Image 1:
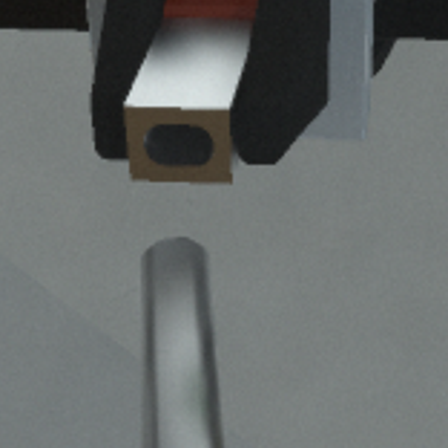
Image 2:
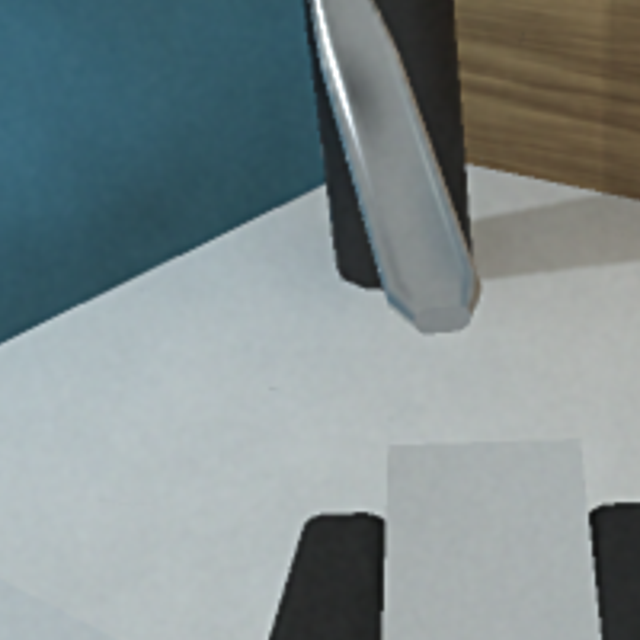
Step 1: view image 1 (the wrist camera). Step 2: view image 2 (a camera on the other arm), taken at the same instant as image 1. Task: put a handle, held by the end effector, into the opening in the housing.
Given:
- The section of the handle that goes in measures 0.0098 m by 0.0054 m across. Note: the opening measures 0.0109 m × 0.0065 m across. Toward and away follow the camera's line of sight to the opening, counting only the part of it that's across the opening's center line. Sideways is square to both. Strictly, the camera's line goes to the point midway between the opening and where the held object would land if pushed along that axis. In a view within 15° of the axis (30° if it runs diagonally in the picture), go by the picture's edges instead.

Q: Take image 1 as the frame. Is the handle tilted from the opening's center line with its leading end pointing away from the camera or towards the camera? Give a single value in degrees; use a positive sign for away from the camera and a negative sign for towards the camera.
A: 5

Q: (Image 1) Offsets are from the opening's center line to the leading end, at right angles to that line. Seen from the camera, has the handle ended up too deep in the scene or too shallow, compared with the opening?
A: Too deep

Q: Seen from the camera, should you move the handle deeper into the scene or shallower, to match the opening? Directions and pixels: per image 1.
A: Shallower

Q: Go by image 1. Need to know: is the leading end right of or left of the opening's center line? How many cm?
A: Right, 0.4 cm

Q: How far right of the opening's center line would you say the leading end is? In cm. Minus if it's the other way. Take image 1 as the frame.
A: 0.4

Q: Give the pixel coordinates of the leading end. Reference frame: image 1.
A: (174, 248)

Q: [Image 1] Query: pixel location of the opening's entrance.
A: (178, 145)

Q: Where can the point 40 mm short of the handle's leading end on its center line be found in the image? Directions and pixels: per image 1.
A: (181, 407)

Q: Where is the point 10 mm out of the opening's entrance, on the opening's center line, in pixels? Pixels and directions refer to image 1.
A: (168, 175)

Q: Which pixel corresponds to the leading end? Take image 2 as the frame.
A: (442, 320)

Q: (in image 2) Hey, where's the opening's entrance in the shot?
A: (486, 492)

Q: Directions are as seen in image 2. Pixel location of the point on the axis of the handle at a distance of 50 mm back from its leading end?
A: (364, 73)

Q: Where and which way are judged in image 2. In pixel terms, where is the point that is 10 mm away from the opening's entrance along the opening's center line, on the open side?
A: (483, 417)

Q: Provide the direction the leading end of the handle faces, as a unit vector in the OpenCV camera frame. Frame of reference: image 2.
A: [0.25, 0.68, -0.68]

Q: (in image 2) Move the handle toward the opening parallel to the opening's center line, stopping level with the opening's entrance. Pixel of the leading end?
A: (444, 512)

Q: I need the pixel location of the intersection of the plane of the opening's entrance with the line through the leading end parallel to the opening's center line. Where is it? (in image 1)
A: (203, 160)

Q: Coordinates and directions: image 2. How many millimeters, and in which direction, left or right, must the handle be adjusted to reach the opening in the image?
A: 4 mm, right
